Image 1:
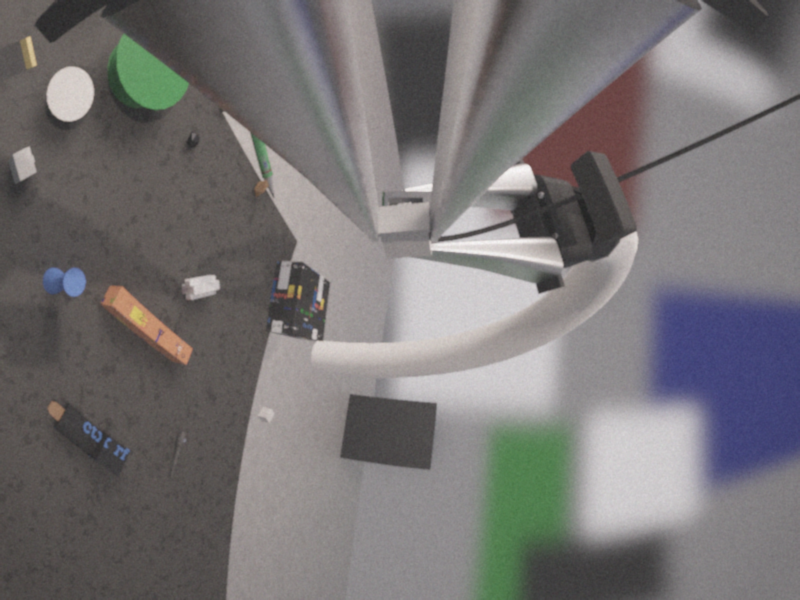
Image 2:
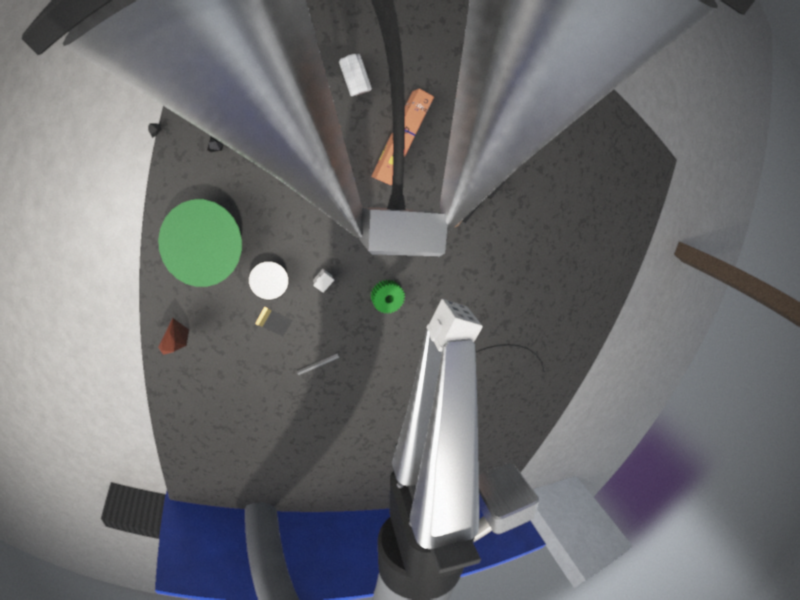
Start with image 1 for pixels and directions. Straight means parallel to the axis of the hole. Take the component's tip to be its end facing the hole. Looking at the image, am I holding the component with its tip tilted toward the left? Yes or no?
No
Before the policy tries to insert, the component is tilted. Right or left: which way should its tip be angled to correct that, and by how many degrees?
Left, 9 degrees
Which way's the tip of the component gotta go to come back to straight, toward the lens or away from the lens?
Away
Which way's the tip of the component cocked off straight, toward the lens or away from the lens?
Toward
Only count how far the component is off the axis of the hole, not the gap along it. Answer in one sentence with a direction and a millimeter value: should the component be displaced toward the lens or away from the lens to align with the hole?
It should be displaced 33 mm away from the lens.
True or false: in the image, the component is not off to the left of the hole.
True
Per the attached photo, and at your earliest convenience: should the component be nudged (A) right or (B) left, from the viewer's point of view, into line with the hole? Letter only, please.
B
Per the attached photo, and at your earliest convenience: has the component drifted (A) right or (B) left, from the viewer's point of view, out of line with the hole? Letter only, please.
A
